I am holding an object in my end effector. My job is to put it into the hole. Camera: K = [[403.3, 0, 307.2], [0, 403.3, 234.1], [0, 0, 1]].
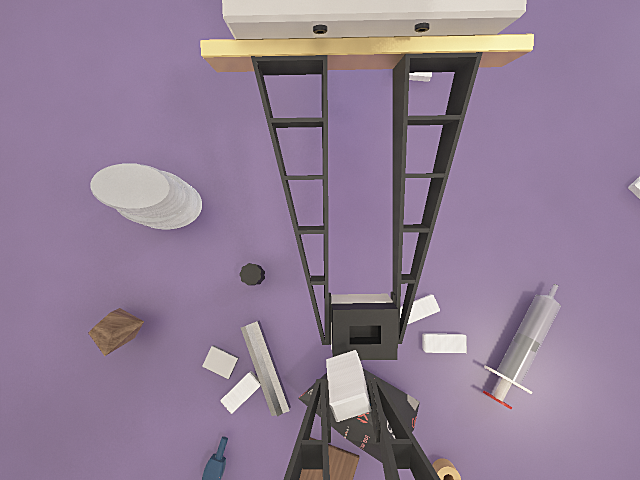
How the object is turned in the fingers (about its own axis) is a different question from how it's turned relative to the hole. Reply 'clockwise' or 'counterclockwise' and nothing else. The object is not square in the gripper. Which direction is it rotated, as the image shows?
counterclockwise

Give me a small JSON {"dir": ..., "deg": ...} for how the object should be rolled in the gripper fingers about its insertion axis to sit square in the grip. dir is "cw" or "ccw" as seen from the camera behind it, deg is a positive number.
{"dir": "cw", "deg": 19}

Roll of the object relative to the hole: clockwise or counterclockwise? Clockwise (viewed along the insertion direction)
Counterclockwise

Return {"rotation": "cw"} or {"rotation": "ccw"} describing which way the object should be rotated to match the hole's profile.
{"rotation": "cw"}

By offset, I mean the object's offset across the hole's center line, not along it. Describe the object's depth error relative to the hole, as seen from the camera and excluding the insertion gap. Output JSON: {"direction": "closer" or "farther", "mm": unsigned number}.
{"direction": "farther", "mm": 5.1}

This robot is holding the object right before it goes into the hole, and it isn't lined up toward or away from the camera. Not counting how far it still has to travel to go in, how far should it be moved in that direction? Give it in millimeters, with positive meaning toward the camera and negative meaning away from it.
+5.1 mm

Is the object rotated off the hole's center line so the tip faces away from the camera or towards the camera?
Towards

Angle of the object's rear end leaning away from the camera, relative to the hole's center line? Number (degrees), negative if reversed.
5

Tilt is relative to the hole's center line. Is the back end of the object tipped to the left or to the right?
left

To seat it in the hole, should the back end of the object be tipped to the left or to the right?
right

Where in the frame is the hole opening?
[365, 335]

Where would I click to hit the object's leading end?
[343, 361]

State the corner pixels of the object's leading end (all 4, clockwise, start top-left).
[328, 359], [354, 351], [359, 363], [333, 371]

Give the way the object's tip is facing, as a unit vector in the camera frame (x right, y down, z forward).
[0.01, -0.22, 0.97]

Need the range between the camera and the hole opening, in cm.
16.8 cm

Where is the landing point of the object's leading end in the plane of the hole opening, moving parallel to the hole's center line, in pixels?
[342, 353]

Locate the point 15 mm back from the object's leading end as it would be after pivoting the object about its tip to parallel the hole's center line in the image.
[347, 380]
